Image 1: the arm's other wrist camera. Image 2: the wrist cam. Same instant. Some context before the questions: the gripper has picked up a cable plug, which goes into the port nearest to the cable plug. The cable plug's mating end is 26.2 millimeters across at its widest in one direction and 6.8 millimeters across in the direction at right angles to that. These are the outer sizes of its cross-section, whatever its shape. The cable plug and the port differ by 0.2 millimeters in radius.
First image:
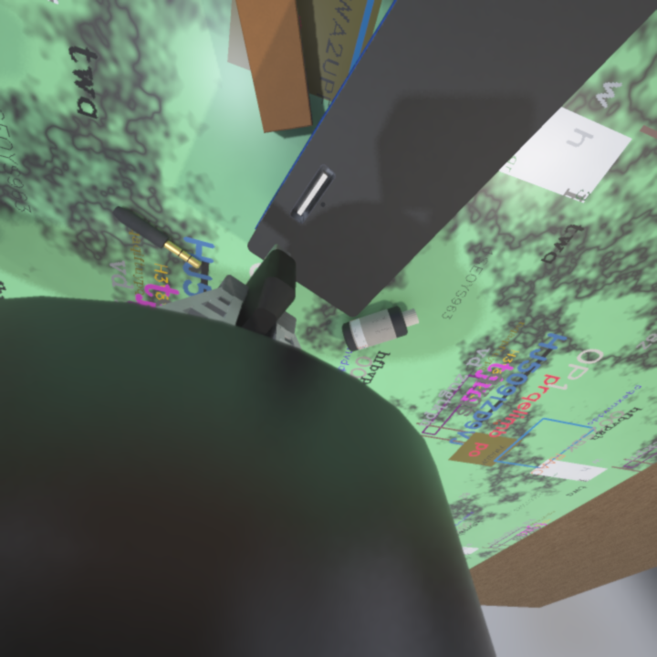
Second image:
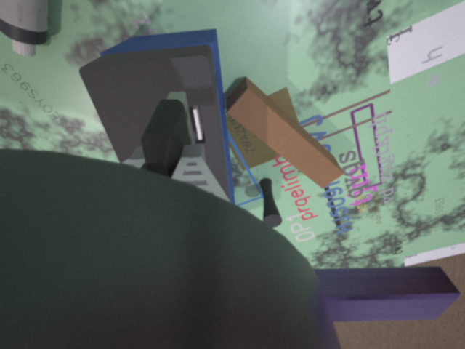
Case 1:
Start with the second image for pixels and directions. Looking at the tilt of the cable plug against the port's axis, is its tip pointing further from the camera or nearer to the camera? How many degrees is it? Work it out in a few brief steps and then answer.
Tip at (182, 121)
30 mm back along its center line: (168, 167)
If it were straight, that would be at (168, 161)
The difference has a component of 5.5 px further from the camera
At about 2.37 px/mm, that's 5.5 / 2.37 = 2.3 mm
Its back end leans asin(2.3 / 30) = 4° that way, so its tip points nearer to the camera
So: 4° nearer

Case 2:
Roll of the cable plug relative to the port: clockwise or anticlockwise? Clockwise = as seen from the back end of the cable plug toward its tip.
clockwise

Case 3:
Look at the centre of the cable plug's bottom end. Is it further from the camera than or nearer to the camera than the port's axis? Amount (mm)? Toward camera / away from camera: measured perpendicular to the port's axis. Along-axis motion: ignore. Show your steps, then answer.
Tip at (182, 121), port at (197, 125)
Gap along the axis ≈ 45.8 mm
Pushed straight in, it lands at (194, 86)
Its miss has a component of 36.7 px nearer to the camera
Scale that way ≈ 1.54 px/mm
Offset = 36.7 / 1.54 = 23.8 mm
So: 23.8 mm nearer

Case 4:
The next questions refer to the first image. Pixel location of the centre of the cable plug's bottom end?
(263, 276)

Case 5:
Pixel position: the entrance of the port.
(311, 195)

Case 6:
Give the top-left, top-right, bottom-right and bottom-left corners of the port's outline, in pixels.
(323, 163), (335, 175), (301, 223), (289, 214)

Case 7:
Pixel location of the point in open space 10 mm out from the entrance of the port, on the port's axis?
(311, 200)

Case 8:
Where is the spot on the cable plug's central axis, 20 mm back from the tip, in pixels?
(256, 301)

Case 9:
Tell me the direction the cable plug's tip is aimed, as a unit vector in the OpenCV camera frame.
[-0.09, -0.55, 0.83]

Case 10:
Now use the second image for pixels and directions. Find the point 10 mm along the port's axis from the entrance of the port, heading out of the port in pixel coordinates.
(195, 133)

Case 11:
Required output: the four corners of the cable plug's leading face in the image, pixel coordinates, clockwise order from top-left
(168, 91), (185, 91), (194, 146), (180, 146)

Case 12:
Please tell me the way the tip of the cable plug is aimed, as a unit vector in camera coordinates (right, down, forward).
[0.00, -0.67, 0.74]

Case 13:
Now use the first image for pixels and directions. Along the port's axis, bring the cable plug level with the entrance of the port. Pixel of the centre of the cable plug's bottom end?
(277, 235)

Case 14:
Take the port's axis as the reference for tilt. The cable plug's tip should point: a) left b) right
b
